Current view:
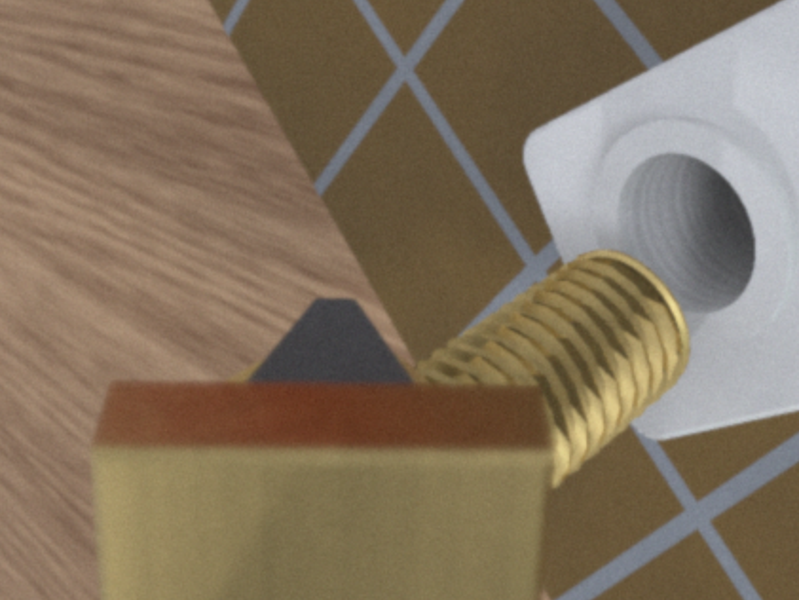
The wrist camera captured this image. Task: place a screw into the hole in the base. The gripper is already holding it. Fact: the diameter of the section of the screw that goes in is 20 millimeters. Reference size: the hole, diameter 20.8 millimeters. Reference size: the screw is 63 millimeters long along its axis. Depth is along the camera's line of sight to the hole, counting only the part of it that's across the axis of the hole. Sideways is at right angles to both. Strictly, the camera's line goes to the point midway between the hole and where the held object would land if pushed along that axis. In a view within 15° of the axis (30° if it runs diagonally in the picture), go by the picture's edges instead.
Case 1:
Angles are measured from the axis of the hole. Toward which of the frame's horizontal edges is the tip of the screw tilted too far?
Toward the top edge

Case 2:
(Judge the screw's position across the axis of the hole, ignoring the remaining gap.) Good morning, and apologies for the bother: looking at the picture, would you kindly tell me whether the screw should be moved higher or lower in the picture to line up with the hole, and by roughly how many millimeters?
Higher, by 6.9 mm

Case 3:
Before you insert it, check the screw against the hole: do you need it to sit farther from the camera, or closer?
Closer
